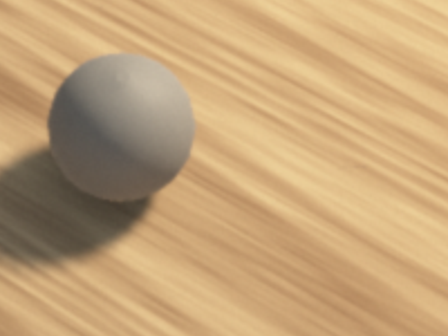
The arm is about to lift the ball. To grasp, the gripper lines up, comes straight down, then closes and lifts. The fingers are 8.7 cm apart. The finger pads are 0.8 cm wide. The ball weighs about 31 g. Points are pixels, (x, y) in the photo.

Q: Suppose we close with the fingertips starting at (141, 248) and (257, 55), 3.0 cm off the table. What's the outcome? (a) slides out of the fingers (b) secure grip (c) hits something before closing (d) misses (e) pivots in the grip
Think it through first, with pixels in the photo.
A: Way in: clear.
Between the pads: nothing. They close 0.2 cm to the side of it.
Answer: d
